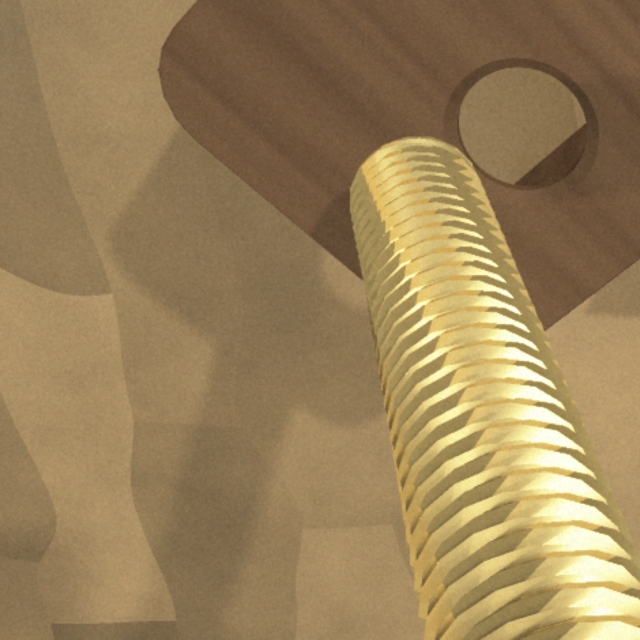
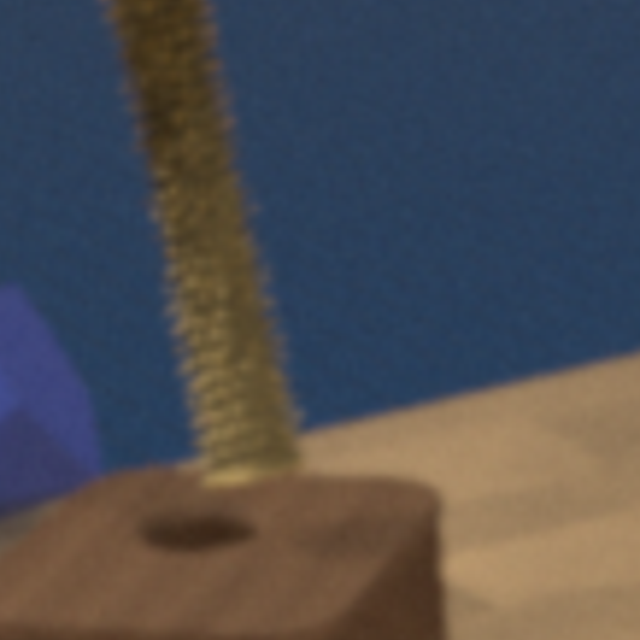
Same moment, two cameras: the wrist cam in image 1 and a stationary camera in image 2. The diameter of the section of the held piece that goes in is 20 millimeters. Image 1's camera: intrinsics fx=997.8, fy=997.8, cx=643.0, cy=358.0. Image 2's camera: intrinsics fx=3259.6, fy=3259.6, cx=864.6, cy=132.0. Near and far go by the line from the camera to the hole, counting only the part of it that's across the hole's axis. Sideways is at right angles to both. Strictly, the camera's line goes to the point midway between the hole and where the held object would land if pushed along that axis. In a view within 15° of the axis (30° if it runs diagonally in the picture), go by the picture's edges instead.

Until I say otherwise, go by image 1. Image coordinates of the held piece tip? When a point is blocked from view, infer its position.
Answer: (416, 196)

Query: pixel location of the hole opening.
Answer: (521, 135)

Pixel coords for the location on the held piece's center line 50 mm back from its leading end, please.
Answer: (472, 386)

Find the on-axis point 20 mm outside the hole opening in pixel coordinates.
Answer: (508, 189)

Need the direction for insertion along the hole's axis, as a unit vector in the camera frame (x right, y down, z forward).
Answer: [-0.01, -0.57, 0.82]

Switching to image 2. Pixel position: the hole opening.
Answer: (201, 526)

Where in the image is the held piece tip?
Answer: (257, 477)

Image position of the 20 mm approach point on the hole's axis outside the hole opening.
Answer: (193, 423)

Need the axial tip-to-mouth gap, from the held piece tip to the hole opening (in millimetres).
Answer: 12.7 mm

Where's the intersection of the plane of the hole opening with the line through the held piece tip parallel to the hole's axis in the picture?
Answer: (262, 543)

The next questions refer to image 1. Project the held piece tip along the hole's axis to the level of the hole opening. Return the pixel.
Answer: (430, 161)

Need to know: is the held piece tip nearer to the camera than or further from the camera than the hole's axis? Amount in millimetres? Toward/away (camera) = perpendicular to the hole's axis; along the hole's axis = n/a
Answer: Further, 9.6 mm

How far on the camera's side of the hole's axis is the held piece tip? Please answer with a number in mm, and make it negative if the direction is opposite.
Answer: -9.6

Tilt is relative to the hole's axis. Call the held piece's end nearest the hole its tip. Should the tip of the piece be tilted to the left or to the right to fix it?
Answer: The tip should be tilted to the right.
